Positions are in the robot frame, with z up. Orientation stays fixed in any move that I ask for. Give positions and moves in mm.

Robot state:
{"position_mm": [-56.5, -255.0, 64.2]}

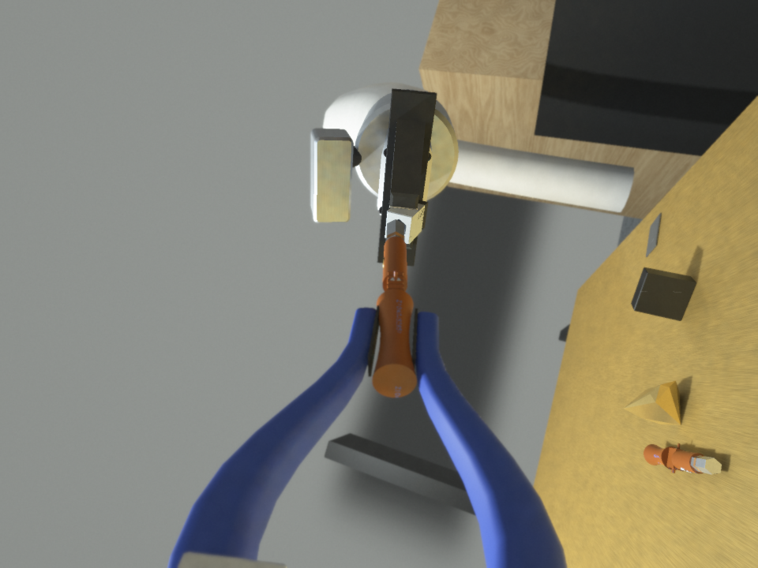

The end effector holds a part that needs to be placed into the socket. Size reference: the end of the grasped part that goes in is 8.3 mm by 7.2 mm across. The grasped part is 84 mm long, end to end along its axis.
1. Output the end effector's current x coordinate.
-56.5
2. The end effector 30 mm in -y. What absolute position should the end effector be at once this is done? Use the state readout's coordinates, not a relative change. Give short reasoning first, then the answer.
Now at [-56.5, -255.0, 64.2]
Move by [0.0, -30.0, 0.0]
x: -56.5 + 0.0 = -56.5
y: -255.0 - 30.0 = -285.0
z: 64.2 + 0.0 = 64.2
So: [-56.5, -285.0, 64.2]
